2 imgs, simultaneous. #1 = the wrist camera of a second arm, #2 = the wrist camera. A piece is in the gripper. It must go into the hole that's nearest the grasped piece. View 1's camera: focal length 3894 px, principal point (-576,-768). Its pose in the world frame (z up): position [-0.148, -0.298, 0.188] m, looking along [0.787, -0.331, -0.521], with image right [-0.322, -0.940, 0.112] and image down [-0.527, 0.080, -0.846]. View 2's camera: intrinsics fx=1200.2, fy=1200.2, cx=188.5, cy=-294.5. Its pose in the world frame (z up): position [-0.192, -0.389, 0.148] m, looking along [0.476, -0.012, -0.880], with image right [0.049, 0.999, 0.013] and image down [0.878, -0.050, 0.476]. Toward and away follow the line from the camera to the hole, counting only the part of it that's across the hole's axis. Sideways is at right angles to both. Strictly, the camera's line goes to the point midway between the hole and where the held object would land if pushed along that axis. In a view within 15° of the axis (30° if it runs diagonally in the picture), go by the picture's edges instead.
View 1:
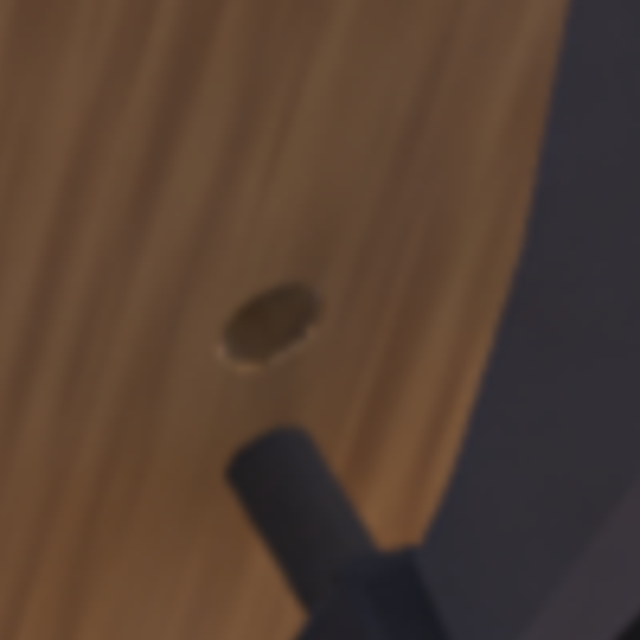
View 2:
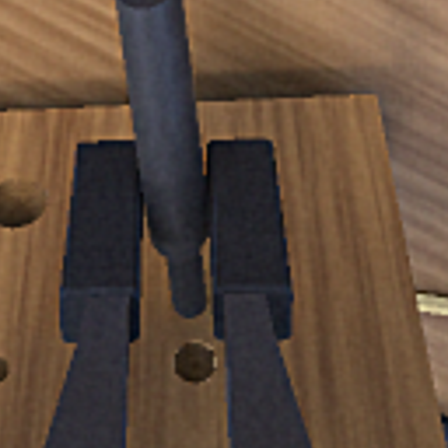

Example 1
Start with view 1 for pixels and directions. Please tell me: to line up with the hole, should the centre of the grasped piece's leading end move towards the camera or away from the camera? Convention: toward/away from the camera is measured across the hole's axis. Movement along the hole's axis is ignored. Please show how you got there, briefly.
View 1: leading end at (265,454), hole at (271,325)
View 2: leading end at (190,303), hole at (195,361)
Let g be the gap along the axis, d the offset away from view 1's camera, and s the offset to the right in view 1
s ≈ -3.6 mm
In view 1 it looks 4.8 mm out along the axis: 0.84 g + 0.54 d + 0.01 s = 4.8
In view 2 it looks 0.0 mm across the axis (right is positive): -0.52 d - 0.86 s = 0.0
Solving: g = 1.9 mm, d = 6.0 mm
So: Towards

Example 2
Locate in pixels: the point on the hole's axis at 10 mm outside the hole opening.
(378,488)

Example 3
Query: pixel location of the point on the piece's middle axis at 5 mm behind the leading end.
(318,541)

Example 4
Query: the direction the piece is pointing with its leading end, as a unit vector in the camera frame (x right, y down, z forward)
[-0.35, -0.62, 0.70]

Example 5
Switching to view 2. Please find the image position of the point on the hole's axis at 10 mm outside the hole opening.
(191,313)

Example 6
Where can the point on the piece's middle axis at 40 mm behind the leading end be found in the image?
(157,62)

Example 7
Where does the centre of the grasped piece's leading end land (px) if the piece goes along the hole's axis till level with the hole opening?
(191,313)

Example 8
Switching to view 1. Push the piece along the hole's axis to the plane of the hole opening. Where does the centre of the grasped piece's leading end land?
(246,423)

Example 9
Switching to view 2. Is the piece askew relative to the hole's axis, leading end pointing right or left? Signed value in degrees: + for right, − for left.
3
